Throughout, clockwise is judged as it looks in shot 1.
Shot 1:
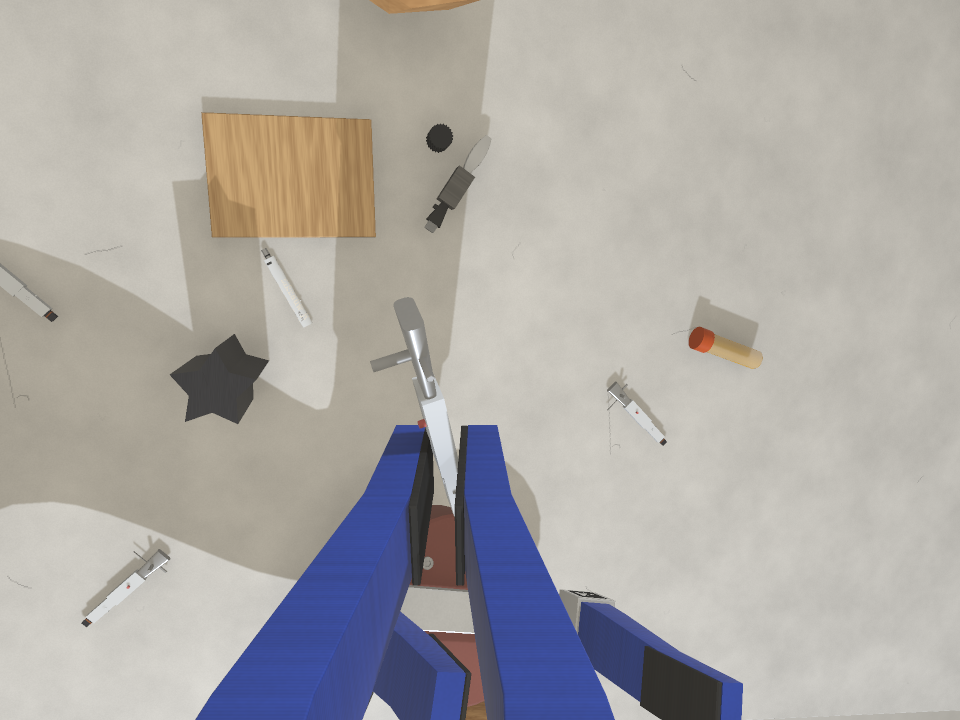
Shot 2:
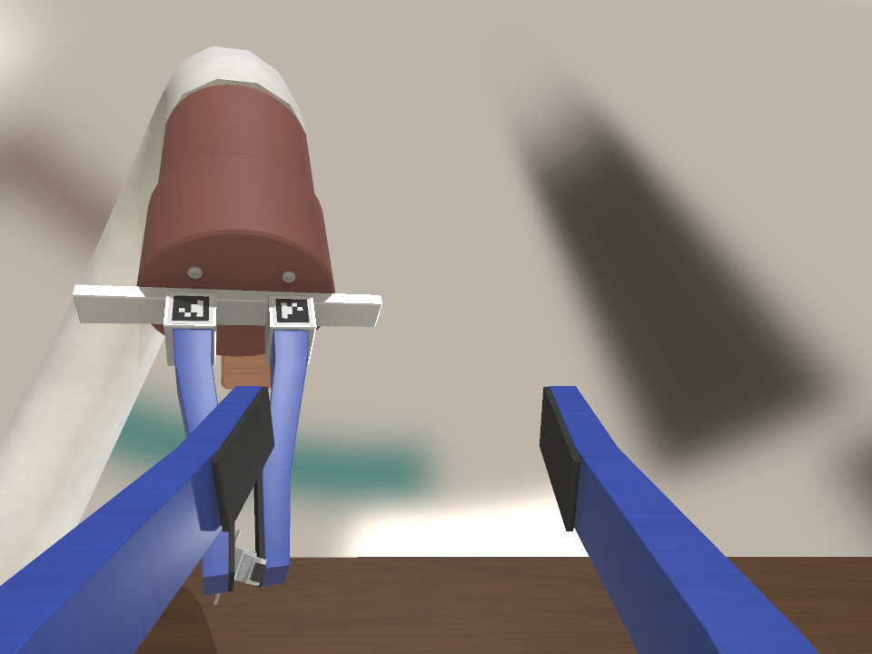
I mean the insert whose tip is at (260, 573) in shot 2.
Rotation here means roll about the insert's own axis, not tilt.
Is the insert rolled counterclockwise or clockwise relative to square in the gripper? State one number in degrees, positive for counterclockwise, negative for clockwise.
19
